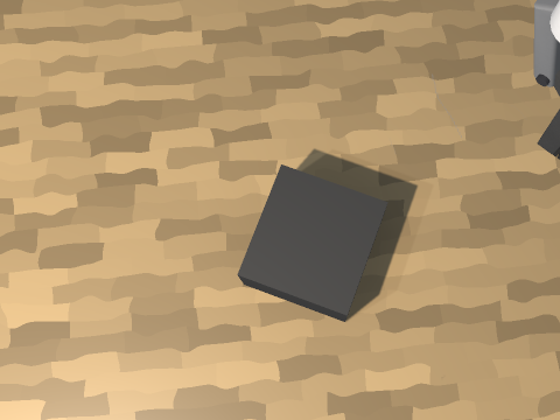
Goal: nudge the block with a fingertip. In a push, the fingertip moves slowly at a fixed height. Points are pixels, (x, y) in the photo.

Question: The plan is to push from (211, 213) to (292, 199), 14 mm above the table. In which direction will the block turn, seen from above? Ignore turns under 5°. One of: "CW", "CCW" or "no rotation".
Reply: CW
